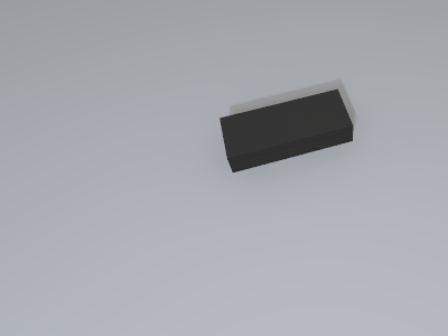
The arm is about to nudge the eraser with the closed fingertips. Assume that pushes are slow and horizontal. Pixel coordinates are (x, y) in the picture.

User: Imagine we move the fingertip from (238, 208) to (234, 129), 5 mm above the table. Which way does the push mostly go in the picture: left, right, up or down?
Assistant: up

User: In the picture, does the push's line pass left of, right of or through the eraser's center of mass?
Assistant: Left of it

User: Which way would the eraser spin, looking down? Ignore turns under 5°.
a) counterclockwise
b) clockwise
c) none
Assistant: b
